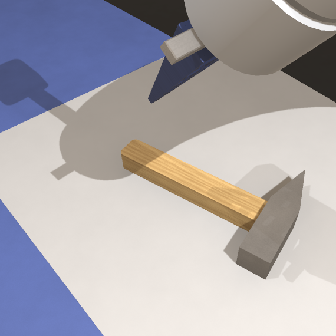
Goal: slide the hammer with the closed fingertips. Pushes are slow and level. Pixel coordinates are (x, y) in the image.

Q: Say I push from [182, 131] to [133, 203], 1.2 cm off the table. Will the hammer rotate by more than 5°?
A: Yes.
